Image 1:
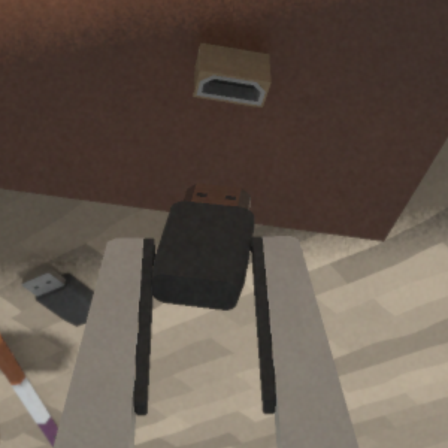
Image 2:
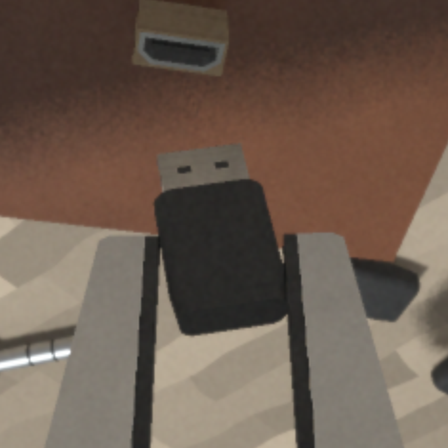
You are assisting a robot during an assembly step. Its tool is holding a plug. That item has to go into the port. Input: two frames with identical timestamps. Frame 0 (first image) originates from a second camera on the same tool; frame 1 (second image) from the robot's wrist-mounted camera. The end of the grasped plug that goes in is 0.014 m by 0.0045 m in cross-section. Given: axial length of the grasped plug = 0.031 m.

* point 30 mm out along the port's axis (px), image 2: [180, 151]
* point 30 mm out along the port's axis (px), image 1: [233, 177]
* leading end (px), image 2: [198, 156]

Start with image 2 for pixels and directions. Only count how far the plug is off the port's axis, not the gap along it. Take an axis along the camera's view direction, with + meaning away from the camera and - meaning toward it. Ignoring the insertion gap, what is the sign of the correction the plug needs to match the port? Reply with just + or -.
+

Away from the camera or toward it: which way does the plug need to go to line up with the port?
away
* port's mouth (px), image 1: [231, 89]
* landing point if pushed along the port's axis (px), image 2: [196, 45]
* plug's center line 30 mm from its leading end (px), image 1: [195, 287]
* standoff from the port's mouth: 3.34 cm

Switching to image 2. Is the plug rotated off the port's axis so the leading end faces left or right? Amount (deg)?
left, 9°

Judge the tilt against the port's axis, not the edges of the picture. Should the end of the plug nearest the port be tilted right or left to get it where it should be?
right
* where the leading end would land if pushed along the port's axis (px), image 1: [218, 94]

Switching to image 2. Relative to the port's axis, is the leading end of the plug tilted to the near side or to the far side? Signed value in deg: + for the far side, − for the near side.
-10

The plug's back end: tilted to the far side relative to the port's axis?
yes

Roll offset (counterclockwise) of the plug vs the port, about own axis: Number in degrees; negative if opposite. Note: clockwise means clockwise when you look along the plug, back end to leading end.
11

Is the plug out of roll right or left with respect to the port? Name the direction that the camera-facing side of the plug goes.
left
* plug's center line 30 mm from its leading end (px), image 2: [231, 309]
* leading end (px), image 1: [218, 193]
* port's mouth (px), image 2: [180, 52]

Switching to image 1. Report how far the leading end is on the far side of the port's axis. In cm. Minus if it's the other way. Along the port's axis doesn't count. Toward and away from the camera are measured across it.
0.15

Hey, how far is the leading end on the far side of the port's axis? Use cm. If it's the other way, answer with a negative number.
0.15

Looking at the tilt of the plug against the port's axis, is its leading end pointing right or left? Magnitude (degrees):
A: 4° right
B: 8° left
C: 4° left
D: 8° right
D

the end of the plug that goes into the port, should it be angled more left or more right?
left
